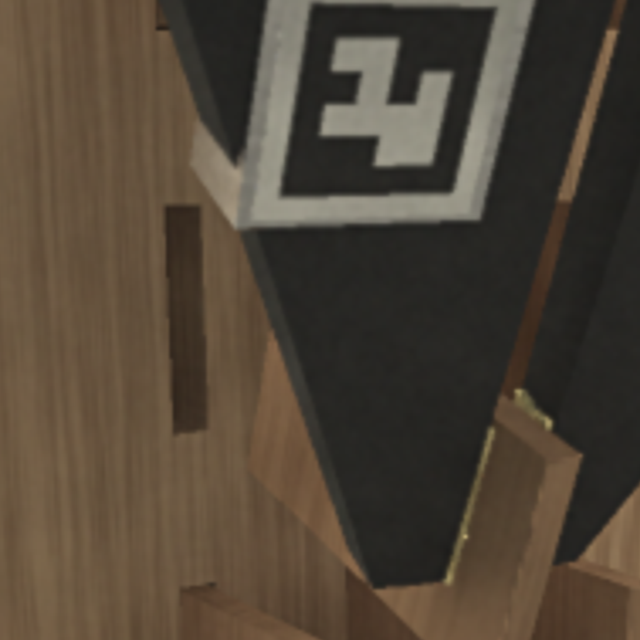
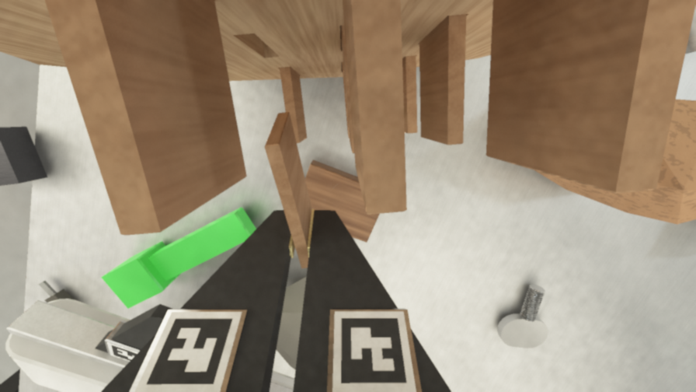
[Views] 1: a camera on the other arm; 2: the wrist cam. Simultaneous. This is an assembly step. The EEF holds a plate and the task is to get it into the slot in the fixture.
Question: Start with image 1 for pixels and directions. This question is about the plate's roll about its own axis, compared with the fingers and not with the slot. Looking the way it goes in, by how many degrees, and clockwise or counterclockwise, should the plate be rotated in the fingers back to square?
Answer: It should be rotated 3° counterclockwise back to square.
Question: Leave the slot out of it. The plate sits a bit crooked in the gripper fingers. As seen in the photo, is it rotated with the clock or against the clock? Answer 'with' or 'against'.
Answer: with
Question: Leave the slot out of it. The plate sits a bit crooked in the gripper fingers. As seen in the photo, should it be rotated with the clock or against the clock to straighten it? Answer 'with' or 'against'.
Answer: against
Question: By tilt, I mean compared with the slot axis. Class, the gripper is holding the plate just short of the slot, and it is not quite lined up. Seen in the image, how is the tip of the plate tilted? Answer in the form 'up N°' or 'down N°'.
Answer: up 18°
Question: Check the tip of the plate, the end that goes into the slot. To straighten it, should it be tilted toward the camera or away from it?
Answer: Away from it
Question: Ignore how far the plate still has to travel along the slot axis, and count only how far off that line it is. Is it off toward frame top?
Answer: No
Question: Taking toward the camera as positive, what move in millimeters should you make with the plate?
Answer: 1.4 mm
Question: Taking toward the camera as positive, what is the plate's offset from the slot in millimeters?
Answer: -1.4 mm
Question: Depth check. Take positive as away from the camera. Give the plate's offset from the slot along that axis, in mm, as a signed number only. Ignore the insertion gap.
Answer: +1.4
